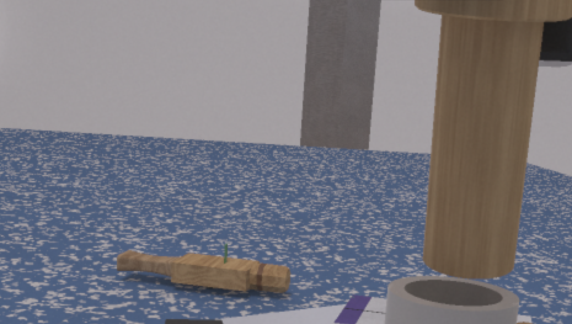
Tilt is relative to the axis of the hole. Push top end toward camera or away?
away
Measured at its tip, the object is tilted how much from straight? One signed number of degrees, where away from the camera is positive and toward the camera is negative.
+9°
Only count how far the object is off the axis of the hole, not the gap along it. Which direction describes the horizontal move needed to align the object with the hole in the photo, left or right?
Left
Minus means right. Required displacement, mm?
2.3 mm
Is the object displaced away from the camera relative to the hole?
Yes
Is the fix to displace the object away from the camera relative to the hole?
No
